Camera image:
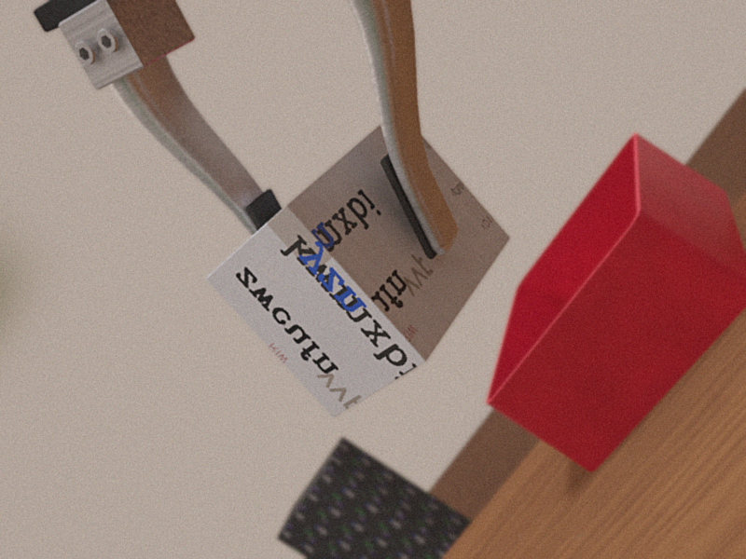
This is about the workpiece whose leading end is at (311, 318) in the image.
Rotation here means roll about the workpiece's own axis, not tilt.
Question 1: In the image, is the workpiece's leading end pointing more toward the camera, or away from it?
Toward
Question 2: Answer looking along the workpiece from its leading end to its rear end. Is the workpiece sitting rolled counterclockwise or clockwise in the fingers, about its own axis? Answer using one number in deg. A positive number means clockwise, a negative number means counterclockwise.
-18
